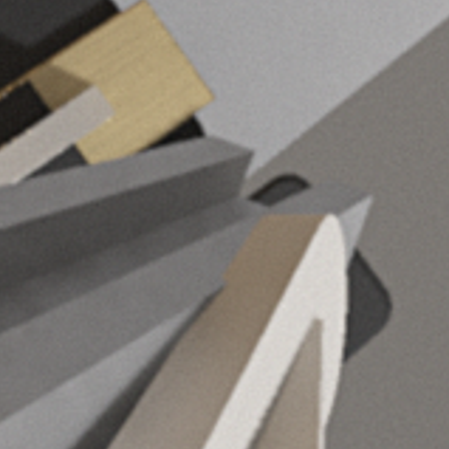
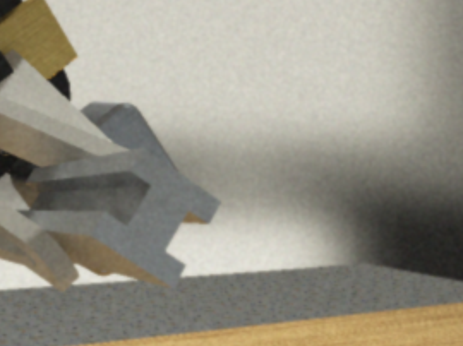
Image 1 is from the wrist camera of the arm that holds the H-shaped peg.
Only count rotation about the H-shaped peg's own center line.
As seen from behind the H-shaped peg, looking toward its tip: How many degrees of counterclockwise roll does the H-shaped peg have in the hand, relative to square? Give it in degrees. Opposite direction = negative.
-19

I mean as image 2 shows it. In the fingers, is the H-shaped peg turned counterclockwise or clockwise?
Counterclockwise

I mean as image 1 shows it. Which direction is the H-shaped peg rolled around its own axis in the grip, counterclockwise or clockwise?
Clockwise

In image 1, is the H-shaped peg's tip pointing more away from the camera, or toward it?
Away
